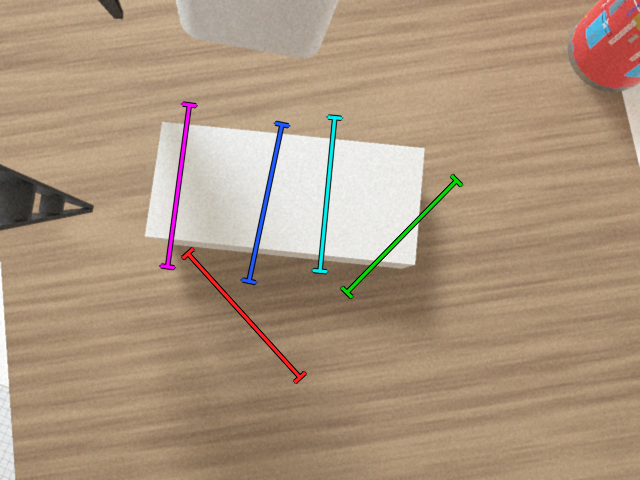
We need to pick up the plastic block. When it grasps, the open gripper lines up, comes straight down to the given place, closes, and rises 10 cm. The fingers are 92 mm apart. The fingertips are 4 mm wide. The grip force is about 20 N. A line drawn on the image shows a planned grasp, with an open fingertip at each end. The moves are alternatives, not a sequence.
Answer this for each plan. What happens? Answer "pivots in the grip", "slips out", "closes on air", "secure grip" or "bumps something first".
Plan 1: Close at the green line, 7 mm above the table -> slips out
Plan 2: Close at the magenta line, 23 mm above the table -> secure grip
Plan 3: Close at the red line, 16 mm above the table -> bumps something first
